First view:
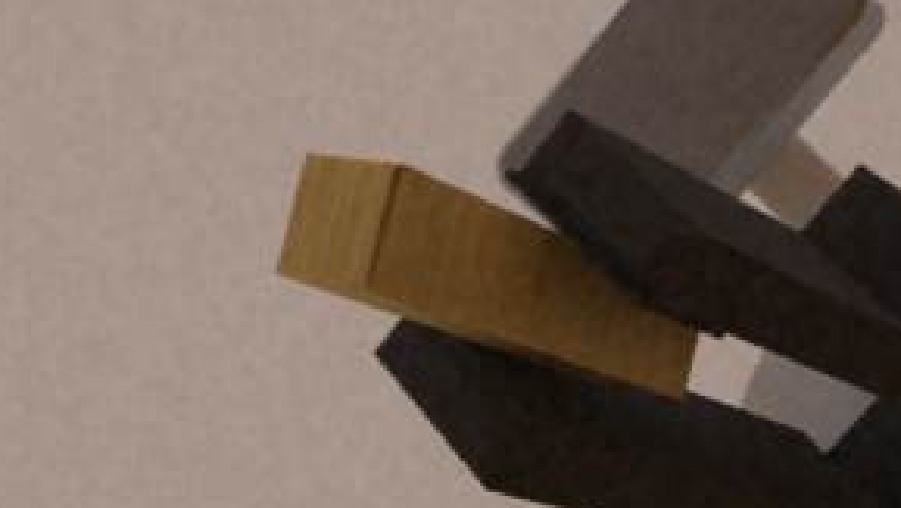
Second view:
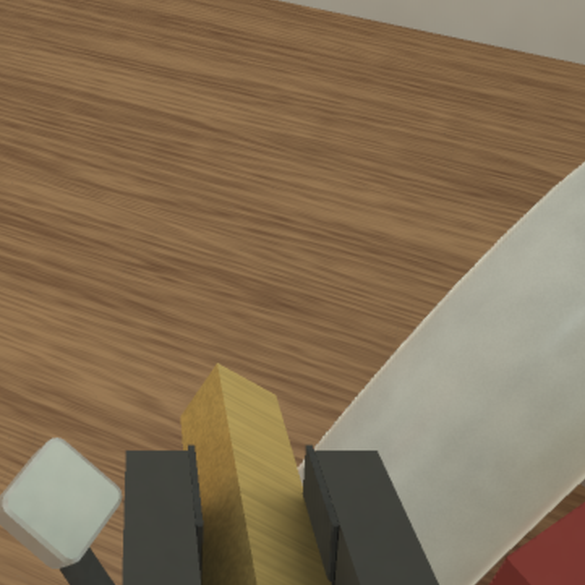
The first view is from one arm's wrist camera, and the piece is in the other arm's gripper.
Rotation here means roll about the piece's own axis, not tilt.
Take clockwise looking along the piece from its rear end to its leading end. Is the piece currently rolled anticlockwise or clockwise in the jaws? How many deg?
30.8° clockwise
